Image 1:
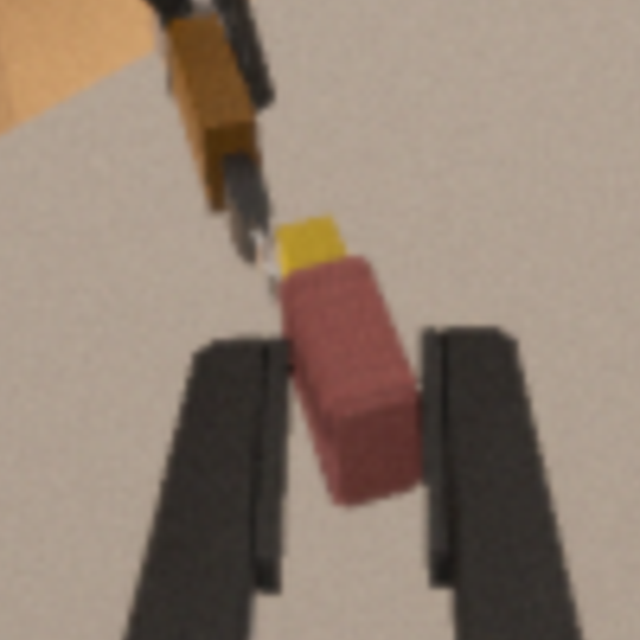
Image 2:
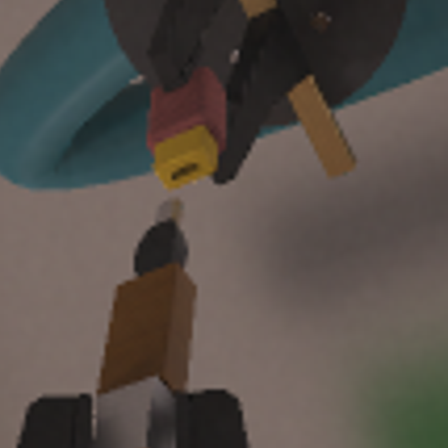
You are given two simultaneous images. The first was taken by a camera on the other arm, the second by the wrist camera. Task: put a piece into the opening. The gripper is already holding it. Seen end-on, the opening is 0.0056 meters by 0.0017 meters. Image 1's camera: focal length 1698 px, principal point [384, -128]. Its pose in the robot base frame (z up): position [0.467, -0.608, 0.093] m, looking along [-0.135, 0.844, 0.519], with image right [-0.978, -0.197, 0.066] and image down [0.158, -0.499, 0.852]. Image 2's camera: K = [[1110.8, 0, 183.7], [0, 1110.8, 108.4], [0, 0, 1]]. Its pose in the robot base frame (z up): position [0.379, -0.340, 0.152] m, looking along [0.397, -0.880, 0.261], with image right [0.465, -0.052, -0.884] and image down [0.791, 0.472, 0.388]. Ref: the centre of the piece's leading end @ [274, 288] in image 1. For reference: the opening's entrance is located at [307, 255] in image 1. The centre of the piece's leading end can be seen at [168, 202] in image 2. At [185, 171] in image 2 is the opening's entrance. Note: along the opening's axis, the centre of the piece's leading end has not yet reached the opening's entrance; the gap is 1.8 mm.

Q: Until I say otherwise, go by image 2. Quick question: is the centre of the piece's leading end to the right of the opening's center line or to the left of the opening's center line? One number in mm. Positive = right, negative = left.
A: -2.5

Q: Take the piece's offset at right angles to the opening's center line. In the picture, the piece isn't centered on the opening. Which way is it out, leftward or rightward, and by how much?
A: Leftward, 2.5 mm

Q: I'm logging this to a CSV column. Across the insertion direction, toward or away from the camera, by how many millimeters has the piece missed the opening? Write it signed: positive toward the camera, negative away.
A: -5.1

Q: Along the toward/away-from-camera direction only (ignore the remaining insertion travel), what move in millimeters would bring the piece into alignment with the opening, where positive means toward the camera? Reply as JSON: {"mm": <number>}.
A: {"mm": 5.1}

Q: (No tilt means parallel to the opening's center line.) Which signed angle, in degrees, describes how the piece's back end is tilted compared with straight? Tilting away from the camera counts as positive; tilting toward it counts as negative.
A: +2°

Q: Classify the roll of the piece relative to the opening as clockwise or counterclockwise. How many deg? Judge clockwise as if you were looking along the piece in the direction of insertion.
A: Hard to tell from this view: probably between 23° clockwise and 8° counterclockwise. A closer look or another angle would help.

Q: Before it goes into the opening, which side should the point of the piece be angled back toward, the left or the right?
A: It should be angled back toward the left.

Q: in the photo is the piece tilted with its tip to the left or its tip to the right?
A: right
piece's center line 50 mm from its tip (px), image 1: [184, 22]
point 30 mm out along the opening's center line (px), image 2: [179, 297]
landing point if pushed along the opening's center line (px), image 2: [169, 195]
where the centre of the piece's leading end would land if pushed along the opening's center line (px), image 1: [278, 301]

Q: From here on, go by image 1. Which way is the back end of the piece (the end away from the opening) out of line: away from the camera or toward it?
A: Away from the camera

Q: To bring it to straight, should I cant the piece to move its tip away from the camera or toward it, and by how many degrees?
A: Tip away from the camera, 3°
